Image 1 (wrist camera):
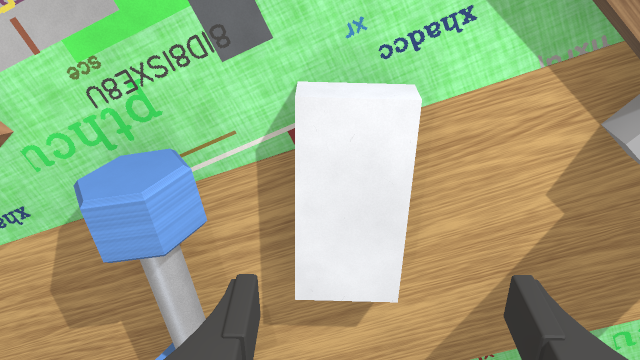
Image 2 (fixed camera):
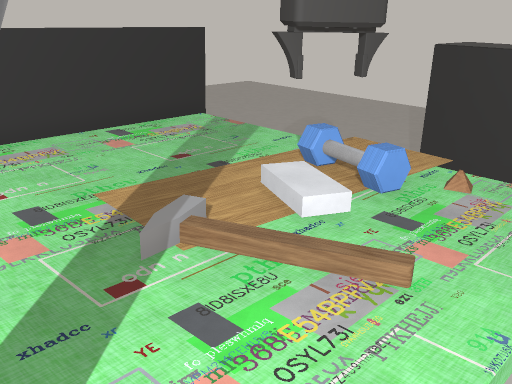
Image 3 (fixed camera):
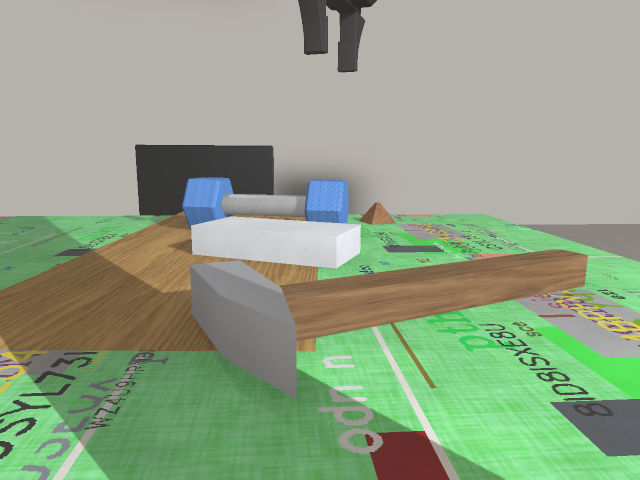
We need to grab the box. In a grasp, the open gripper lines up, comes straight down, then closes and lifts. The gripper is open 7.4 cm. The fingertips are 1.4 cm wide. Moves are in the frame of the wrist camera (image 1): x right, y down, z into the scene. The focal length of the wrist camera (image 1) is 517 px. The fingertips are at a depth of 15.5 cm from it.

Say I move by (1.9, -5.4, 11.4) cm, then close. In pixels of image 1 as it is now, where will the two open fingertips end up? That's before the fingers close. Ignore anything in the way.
(321, 142) and (463, 142)

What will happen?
The fingers miss it, and close on air.

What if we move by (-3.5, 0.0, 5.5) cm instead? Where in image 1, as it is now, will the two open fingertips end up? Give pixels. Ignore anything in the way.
(189, 264) and (371, 265)

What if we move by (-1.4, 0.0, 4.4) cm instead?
(235, 269) and (427, 270)

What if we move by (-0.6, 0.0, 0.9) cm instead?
(243, 288) and (477, 289)

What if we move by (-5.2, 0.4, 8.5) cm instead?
(168, 263) and (327, 263)
